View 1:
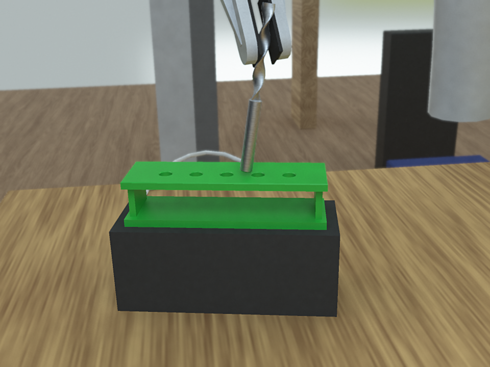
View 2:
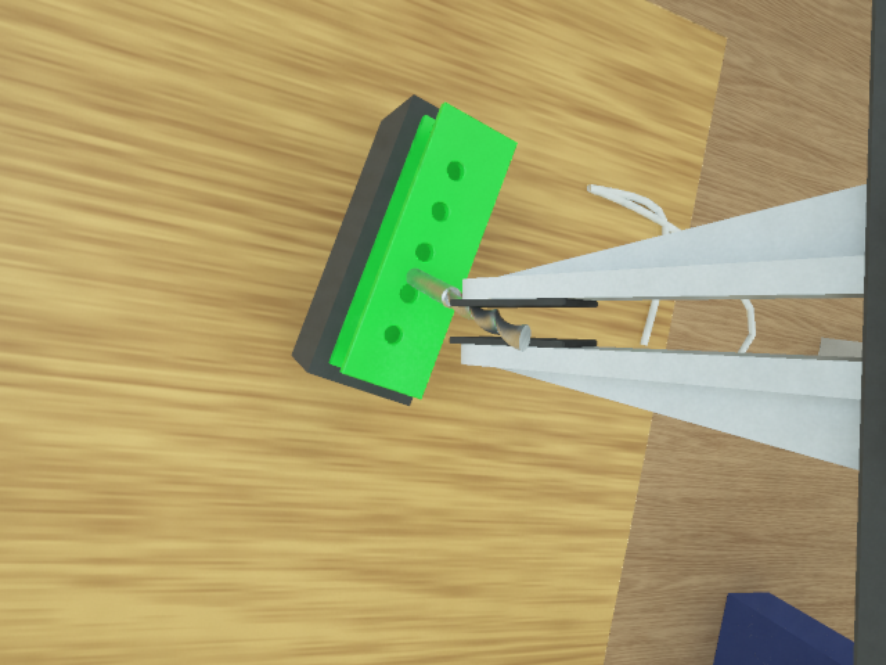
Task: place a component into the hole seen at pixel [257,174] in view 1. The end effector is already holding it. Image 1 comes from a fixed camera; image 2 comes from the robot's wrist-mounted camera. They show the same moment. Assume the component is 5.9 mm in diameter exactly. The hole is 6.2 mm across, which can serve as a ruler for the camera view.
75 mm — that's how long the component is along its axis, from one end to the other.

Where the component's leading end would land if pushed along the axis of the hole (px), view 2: (412, 276)
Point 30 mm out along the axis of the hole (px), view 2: (443, 298)
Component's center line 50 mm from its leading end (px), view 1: (260, 62)
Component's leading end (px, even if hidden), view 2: (414, 276)
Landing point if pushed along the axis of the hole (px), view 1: (245, 175)
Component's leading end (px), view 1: (245, 171)
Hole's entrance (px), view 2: (409, 293)
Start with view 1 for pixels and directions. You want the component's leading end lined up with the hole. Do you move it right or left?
Right
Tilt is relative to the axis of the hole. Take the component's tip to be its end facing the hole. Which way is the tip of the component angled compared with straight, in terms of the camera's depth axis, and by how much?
Toward the camera, 2.1°
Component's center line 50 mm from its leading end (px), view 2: (476, 311)
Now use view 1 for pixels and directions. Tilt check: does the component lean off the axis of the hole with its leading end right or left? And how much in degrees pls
Left, 8.4°
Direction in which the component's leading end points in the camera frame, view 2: [-0.35, -0.26, 0.90]
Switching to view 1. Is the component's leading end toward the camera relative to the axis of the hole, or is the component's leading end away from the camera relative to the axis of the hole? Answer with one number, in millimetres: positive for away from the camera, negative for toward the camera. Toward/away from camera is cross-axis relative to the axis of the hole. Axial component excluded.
-1
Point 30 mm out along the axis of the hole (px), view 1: (257, 111)
